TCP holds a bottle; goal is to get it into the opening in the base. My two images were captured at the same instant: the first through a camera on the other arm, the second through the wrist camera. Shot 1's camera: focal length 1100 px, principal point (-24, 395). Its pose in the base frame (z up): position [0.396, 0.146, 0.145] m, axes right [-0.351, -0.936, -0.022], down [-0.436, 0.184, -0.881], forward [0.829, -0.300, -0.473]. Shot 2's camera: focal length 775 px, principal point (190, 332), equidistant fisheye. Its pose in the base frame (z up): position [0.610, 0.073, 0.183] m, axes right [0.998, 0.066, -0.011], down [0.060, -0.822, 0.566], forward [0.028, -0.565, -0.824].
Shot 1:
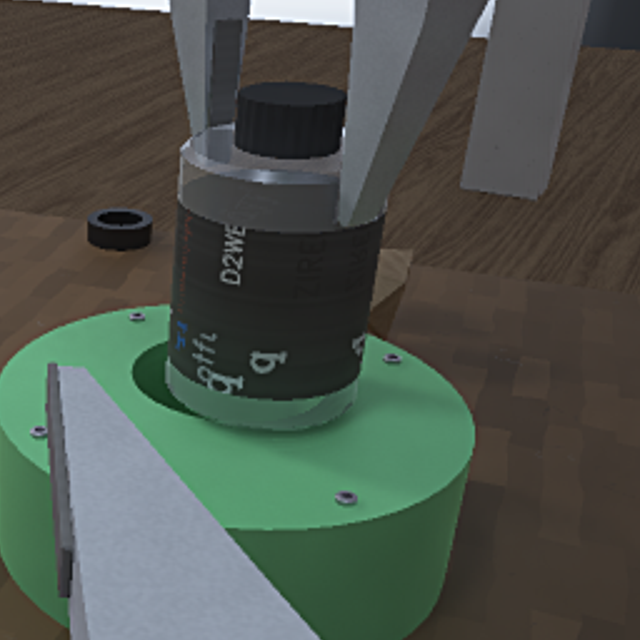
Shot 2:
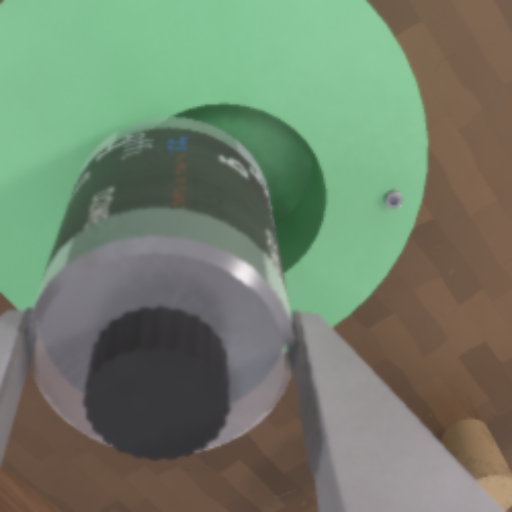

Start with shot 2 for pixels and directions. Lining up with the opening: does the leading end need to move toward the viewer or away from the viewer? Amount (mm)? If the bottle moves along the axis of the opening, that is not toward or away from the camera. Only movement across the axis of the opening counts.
0 mm
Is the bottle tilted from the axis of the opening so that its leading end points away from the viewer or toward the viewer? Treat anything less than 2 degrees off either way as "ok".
ok
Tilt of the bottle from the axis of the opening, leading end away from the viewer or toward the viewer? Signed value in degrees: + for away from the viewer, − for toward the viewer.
0
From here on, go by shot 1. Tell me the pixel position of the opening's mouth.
(228, 375)
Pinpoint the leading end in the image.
(258, 389)
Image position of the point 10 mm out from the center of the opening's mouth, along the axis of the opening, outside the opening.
(231, 342)
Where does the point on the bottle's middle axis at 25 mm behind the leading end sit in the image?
(268, 300)
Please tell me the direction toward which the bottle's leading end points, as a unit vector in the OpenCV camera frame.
[0.02, 0.88, 0.47]
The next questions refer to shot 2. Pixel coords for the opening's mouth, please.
(222, 203)
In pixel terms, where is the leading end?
(171, 206)
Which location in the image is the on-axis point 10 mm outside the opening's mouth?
(223, 220)
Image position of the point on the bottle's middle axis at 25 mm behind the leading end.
(167, 255)
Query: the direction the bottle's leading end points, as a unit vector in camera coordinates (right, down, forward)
[0.01, -0.57, 0.82]
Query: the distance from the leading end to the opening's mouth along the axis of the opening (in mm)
2 mm
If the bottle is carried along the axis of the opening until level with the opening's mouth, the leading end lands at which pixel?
(171, 203)
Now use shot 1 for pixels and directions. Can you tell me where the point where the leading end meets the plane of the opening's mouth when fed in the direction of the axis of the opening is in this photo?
(258, 394)
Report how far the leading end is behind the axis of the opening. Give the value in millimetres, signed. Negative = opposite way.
-10
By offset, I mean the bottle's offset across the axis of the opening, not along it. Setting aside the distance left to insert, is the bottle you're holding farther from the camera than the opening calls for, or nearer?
Nearer
